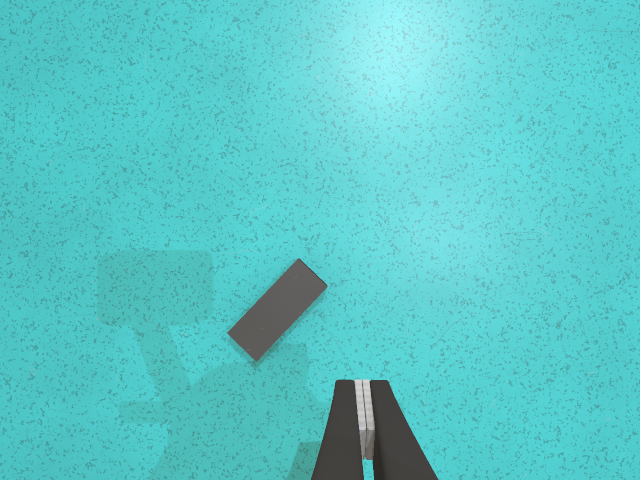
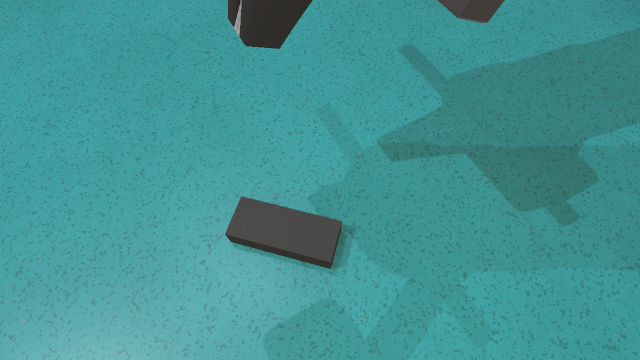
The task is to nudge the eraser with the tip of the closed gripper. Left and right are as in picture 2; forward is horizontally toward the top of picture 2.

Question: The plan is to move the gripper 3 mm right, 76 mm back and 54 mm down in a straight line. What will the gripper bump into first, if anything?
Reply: Nothing
